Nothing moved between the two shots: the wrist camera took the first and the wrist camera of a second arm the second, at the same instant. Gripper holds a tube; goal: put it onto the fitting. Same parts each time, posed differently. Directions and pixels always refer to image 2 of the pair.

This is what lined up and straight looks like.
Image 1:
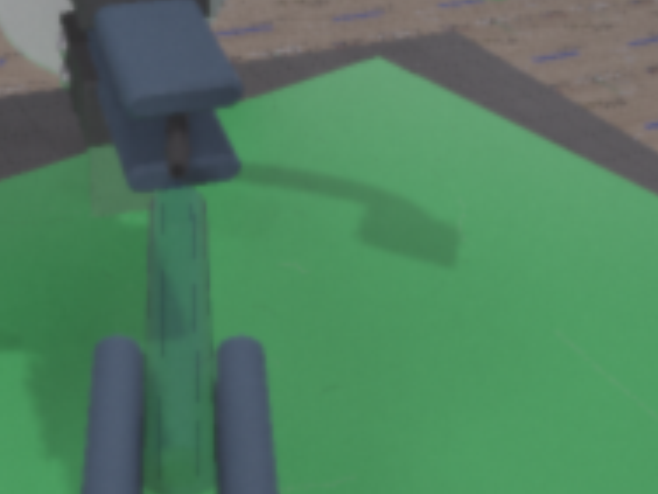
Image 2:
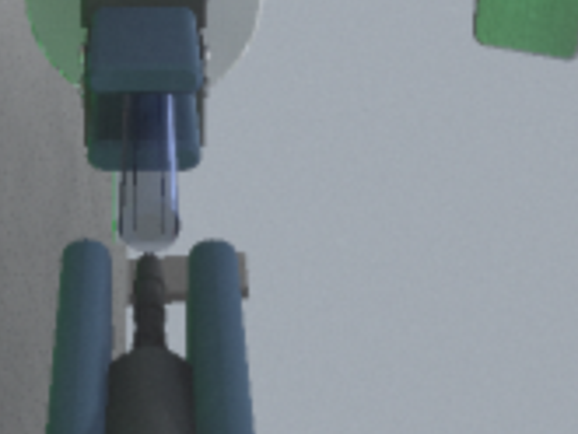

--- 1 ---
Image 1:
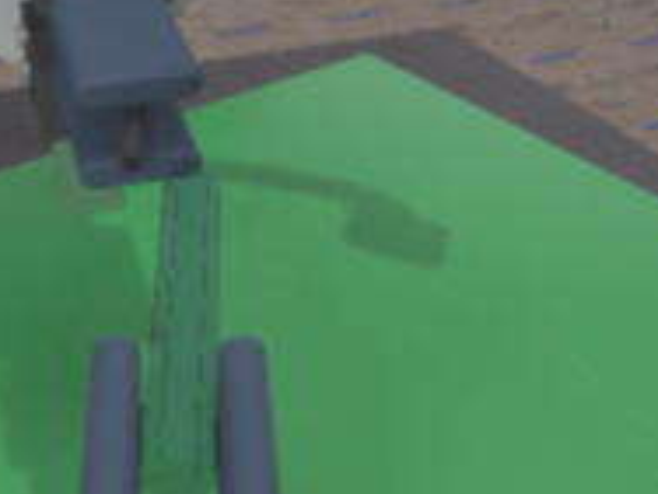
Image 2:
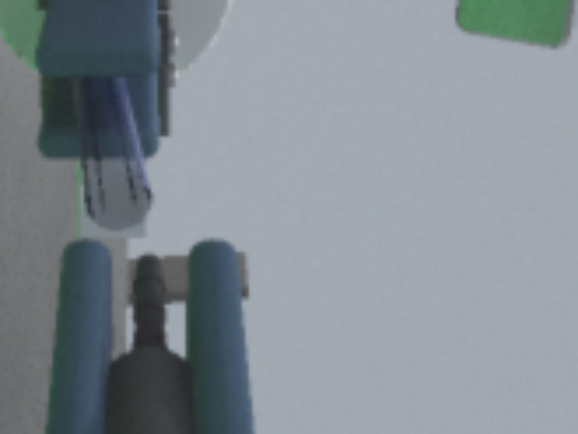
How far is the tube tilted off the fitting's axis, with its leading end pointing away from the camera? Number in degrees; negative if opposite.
-3.0
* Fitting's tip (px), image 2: (149, 264)
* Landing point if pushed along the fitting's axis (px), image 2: (118, 203)

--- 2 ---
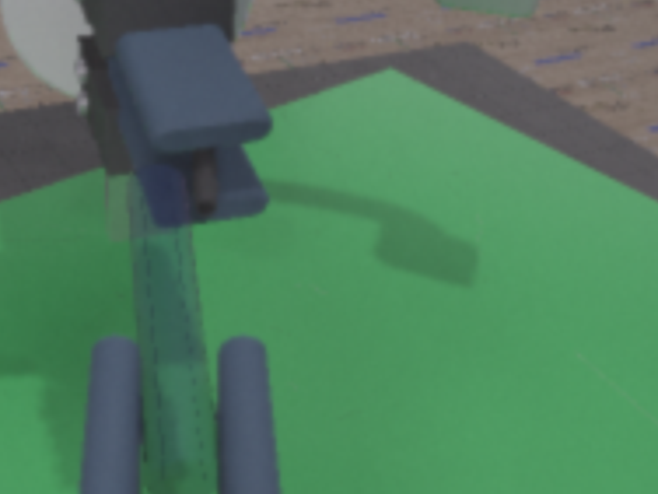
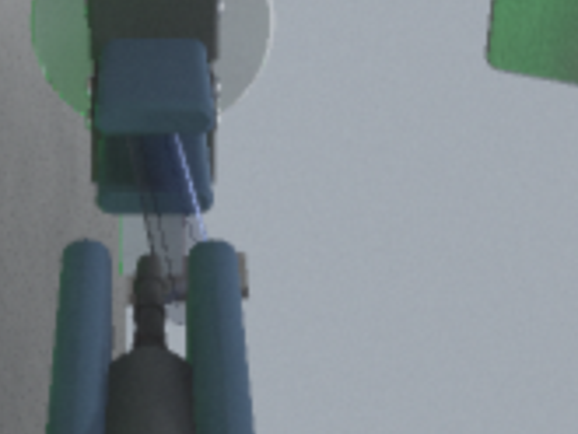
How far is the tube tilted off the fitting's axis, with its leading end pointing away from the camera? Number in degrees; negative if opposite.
4.7
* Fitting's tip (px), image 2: (149, 264)
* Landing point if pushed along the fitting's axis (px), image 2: (194, 313)
